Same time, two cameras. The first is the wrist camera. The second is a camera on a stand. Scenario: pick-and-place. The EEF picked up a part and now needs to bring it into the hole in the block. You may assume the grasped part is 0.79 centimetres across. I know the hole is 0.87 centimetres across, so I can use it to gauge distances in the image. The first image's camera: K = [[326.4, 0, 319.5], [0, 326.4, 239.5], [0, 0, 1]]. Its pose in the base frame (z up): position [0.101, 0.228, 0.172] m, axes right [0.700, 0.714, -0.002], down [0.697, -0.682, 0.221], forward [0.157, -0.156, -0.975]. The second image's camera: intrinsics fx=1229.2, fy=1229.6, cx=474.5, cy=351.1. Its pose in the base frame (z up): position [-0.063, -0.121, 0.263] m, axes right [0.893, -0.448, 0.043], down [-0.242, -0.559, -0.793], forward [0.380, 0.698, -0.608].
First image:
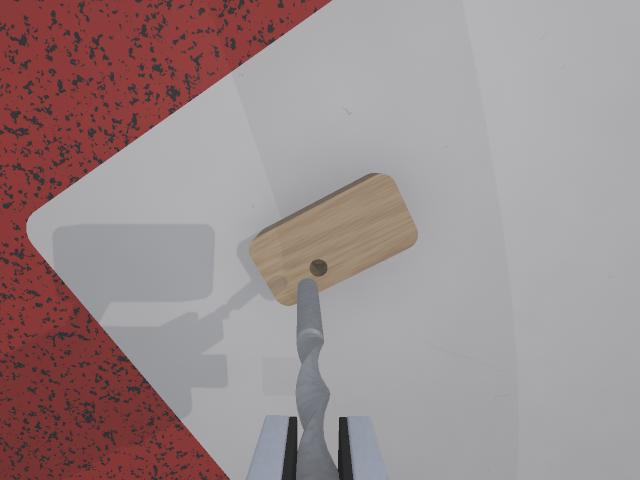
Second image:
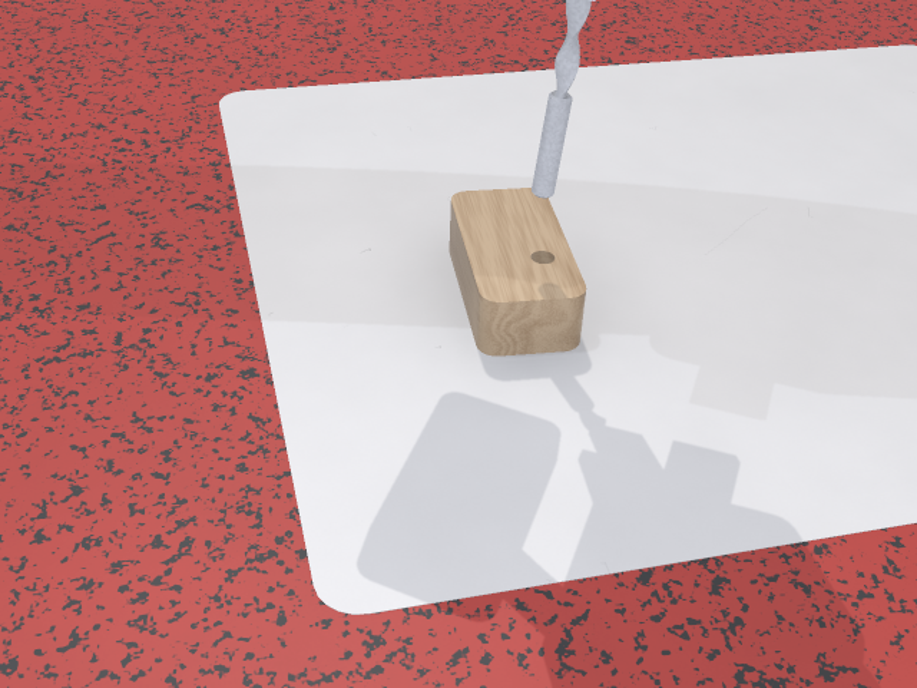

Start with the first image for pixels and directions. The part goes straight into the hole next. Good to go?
Not yet. Tilt the part's back end 4 degrees to the left and 4 degrees toward the viewer, pivoting on its leading end. Shift the part 4.2 mm to the right and 1.0 mm away from the viewer. Then slide it straight in.
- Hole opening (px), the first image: (318, 267)
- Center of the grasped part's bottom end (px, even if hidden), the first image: (307, 286)
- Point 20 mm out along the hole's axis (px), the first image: (318, 282)
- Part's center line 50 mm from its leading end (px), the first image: (311, 374)
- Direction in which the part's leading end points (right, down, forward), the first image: [-0.06, -0.30, 0.95]
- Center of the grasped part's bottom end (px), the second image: (542, 193)
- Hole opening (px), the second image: (542, 257)
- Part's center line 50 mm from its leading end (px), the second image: (568, 55)
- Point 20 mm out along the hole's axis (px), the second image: (547, 209)
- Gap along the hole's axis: 28.0 mm
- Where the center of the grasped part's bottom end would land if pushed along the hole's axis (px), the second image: (536, 262)
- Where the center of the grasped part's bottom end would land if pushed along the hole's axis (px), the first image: (309, 265)
